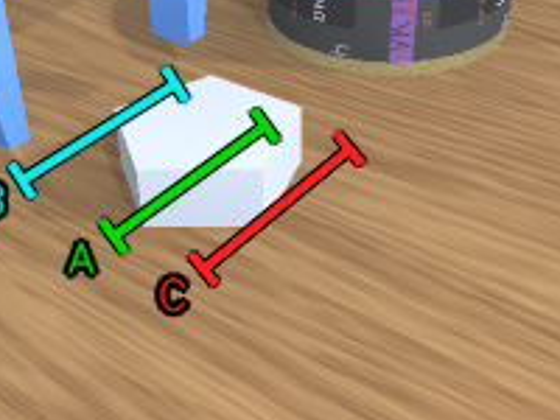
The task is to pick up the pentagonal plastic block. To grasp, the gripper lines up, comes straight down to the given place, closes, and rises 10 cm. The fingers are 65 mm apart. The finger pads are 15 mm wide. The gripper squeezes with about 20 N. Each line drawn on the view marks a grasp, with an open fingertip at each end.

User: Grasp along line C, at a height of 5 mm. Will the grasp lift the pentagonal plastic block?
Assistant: No.
